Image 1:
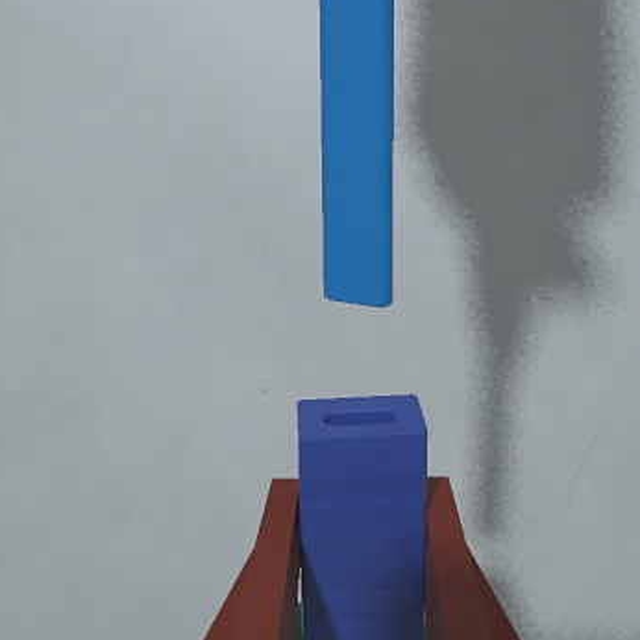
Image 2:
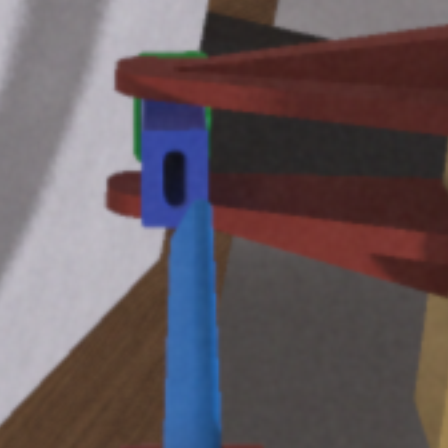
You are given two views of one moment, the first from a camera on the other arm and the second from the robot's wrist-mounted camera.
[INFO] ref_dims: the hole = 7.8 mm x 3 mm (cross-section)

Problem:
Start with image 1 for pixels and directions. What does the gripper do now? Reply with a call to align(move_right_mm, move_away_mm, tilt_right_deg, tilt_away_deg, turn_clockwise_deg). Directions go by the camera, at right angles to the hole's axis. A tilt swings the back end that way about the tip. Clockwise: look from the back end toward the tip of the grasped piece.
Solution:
align(0.2, 1.8, 0, -1, -29)
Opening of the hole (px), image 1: x=360, y=416
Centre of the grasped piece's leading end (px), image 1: x=357, y=300
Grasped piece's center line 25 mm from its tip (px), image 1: x=356, y=56
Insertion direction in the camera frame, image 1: [0.00, 0.97, 0.24]
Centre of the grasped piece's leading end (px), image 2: x=191, y=225
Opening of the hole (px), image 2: x=174, y=179
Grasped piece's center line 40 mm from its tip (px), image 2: x=191, y=398
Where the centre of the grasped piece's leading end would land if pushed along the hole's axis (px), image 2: x=188, y=182
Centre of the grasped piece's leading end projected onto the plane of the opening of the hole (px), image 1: x=358, y=425
